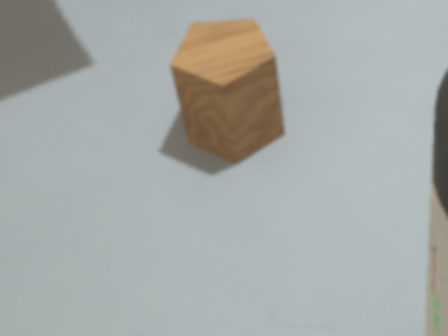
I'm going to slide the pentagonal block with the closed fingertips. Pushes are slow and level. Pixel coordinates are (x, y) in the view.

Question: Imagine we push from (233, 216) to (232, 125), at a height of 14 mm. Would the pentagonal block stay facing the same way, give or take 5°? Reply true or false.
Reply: true
